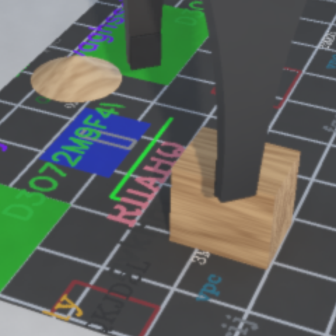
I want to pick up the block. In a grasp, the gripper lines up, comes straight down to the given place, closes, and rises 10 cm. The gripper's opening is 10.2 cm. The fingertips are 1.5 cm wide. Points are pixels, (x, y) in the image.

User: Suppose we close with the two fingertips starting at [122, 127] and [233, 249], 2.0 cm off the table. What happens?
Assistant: A finger catches its edge, and pushes it aside.
